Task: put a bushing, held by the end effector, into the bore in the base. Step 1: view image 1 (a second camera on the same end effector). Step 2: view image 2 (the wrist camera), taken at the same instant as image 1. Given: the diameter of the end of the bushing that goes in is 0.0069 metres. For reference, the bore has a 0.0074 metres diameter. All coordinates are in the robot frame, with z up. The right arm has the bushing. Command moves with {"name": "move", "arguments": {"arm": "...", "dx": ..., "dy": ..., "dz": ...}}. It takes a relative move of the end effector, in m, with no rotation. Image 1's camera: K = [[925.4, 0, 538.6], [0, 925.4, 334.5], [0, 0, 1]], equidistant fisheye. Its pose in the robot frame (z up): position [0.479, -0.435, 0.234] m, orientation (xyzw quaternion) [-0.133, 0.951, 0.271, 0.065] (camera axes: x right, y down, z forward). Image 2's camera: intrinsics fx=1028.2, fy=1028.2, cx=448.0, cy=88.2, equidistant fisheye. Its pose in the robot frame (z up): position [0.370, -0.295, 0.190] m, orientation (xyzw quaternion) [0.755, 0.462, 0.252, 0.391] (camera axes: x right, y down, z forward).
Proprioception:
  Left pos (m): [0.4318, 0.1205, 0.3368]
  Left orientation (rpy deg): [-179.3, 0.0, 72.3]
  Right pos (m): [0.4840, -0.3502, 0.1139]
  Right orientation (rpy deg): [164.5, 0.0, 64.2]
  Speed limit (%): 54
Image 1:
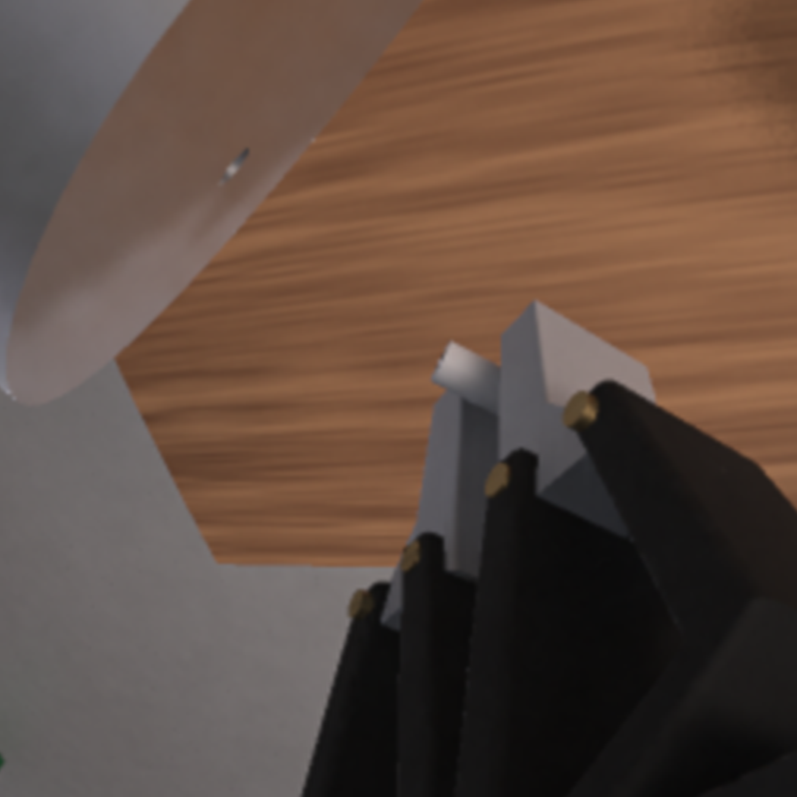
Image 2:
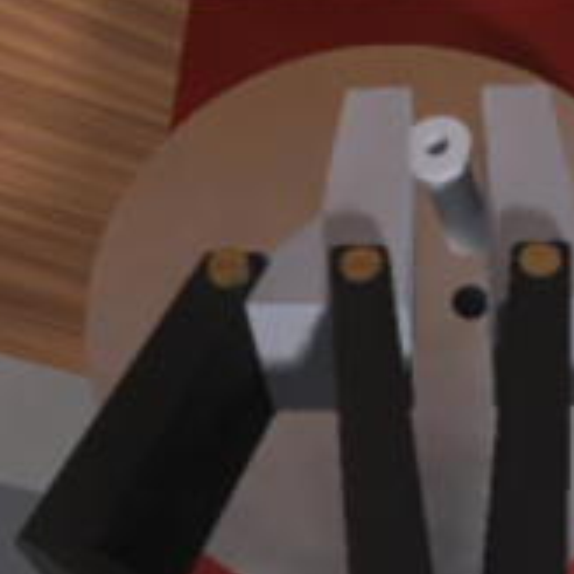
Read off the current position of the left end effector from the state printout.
[0.4318, 0.1205, 0.3368]
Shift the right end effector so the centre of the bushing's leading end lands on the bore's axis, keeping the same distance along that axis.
{"name": "move", "arguments": {"arm": "right", "dx": 0.0003, "dy": 0.0006, "dz": -0.0074}}
